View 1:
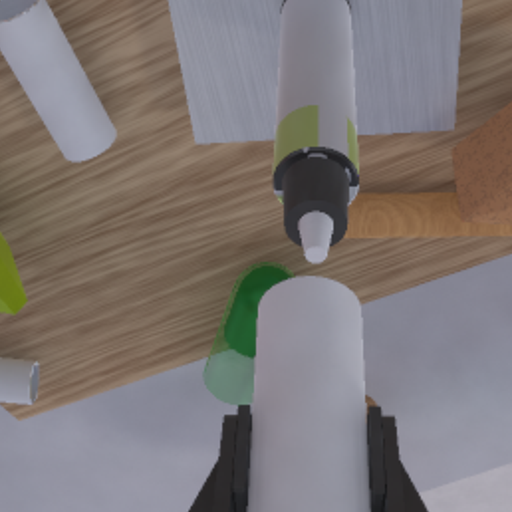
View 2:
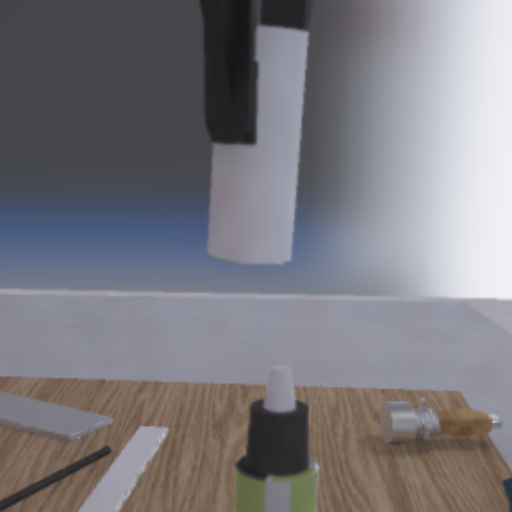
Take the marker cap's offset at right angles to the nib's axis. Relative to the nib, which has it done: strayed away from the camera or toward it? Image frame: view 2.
away
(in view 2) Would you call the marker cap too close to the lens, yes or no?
No
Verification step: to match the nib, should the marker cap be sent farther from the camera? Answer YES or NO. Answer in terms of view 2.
NO
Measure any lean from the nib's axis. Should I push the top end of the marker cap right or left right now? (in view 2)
Left
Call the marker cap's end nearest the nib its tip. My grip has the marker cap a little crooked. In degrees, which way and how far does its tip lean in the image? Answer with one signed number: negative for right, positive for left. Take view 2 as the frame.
2°
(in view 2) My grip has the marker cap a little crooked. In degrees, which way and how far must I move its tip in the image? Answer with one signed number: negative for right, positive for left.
-2°
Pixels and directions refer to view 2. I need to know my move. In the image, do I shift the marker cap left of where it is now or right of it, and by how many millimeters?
Right of it, 8.1 mm
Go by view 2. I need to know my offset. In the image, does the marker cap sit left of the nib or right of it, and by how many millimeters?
Left of it, 8.1 mm
